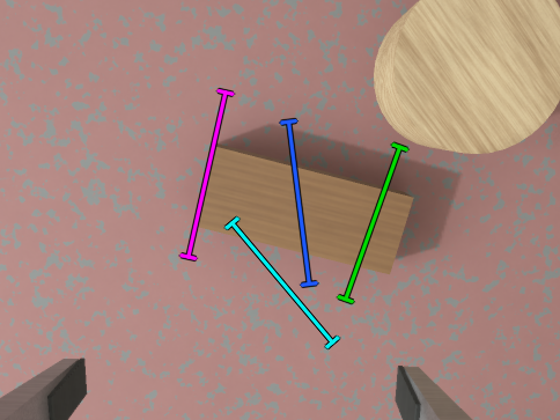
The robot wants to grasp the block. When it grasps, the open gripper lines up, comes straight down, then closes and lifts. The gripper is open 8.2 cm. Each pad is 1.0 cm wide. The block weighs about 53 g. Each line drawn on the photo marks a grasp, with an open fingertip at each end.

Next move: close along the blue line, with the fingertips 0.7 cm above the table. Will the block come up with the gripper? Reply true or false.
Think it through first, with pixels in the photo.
Open fingertips: [288, 121] and [309, 284]
Way in: clear.
The fingers overlap it by 1.6 cm from their tips.
Width at the pads: 4.5 cm
Once gripped, the pads press on it about 20° from head-on.
Weight: about 53 g
Center of mass: [301, 208], 0.2 cm horizontally from the middle of where it's gripped
The pads can hold that.
Answer: true
